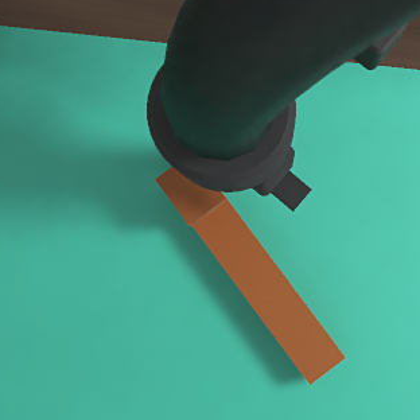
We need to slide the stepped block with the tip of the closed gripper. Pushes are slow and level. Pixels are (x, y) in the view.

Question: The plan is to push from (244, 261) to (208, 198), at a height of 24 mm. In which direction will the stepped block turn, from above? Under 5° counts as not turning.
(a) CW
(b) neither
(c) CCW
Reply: b
